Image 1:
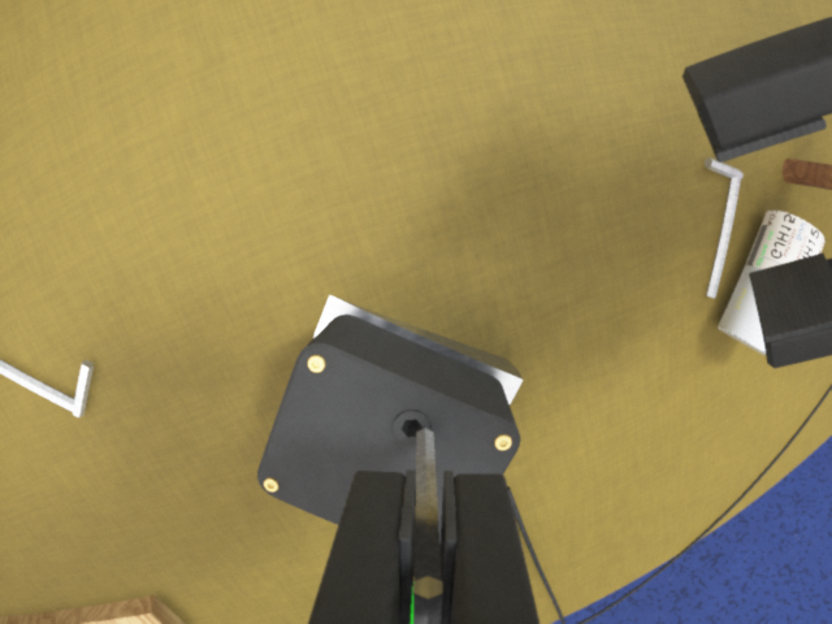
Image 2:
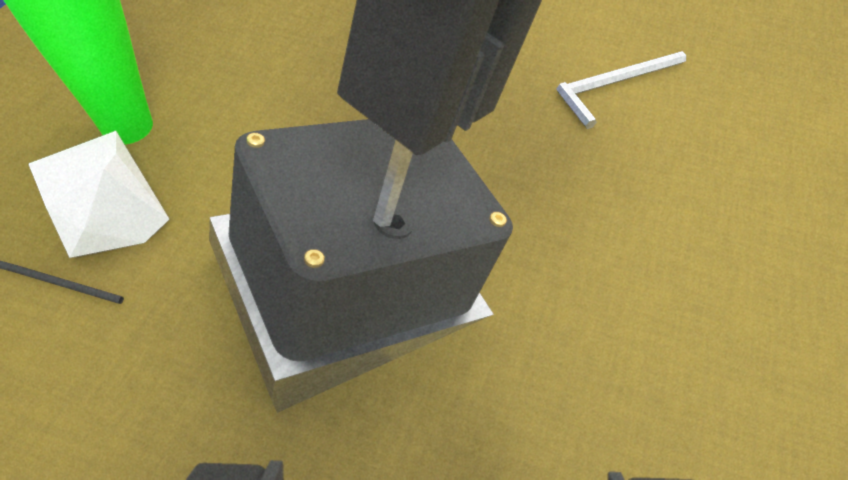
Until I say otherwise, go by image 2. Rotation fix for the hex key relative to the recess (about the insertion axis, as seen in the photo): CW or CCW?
CW
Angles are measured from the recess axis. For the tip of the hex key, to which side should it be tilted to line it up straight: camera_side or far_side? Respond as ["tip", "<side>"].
["tip", "camera_side"]
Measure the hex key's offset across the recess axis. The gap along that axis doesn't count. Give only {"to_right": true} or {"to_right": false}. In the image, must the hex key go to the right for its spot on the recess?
{"to_right": true}
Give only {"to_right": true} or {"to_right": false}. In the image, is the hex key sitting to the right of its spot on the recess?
{"to_right": false}
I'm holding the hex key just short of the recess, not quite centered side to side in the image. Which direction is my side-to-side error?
Leftward.
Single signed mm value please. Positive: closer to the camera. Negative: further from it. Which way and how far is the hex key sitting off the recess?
2.3
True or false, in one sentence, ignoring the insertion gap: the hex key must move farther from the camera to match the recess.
True, it must move farther from the camera.
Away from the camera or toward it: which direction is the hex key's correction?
Away from the camera.
